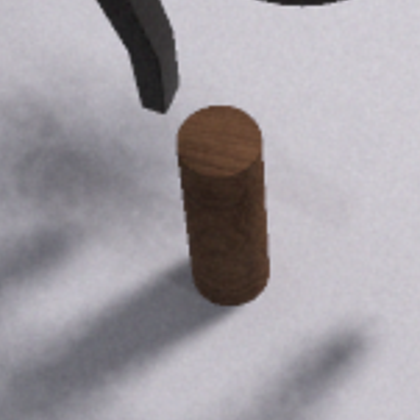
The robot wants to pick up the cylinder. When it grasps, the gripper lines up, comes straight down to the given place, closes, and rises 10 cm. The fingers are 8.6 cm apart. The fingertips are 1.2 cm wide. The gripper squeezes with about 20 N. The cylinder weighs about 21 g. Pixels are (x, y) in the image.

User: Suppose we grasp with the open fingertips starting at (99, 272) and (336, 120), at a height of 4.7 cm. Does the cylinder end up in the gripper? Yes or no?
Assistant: Yes
